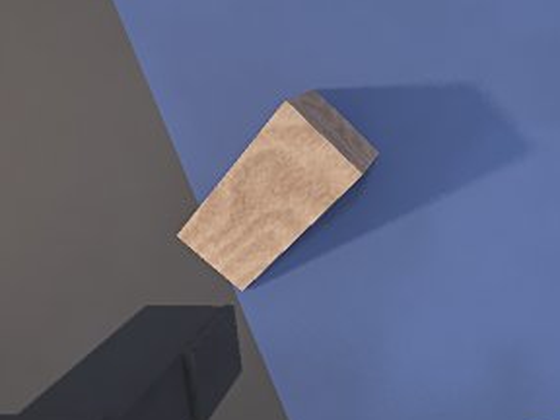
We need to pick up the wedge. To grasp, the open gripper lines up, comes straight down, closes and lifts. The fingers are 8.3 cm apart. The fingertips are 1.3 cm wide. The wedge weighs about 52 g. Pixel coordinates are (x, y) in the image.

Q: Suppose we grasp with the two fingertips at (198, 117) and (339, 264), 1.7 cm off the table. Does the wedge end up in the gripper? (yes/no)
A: yes
